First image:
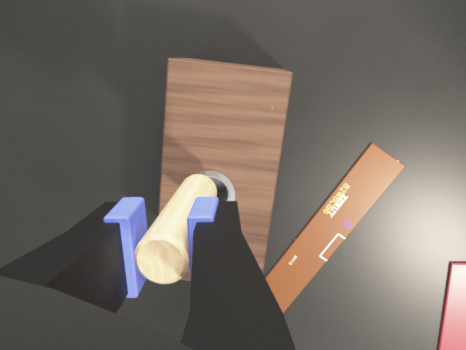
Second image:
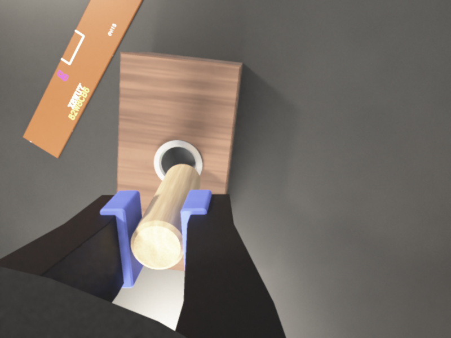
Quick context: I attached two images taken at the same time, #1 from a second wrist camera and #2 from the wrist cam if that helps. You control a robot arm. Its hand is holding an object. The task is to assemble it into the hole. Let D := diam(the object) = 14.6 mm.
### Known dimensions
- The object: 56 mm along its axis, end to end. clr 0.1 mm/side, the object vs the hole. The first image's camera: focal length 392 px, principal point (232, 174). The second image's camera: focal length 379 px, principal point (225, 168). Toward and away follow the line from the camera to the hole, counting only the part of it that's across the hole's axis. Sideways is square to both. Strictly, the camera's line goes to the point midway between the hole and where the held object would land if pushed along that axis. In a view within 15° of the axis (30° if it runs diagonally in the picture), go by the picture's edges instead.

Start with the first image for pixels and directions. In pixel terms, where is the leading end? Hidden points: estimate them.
(199, 191)

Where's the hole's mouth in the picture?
(210, 195)

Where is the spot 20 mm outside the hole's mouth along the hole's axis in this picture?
(204, 213)

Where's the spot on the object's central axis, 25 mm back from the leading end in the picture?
(185, 215)

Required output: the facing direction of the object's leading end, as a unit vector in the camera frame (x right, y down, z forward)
[0.10, -0.29, 0.95]

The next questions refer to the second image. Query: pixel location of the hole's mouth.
(178, 164)

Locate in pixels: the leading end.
(183, 180)

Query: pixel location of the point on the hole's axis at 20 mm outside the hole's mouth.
(168, 178)

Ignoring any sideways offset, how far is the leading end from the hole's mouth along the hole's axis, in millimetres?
8.3 mm

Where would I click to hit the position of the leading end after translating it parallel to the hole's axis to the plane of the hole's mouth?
(186, 174)

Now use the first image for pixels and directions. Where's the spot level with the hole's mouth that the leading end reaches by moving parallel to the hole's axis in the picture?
(201, 184)

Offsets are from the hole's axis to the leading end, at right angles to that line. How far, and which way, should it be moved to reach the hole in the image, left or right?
4.8 mm right

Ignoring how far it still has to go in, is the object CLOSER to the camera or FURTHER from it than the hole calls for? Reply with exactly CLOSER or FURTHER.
CLOSER

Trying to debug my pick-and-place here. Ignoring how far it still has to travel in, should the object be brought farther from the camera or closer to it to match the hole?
Farther

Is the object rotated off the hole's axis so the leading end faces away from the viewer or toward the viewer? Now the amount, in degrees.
1° toward

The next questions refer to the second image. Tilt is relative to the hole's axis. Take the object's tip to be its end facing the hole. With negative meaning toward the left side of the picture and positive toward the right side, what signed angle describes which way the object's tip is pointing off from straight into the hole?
-2°

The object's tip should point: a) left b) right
b
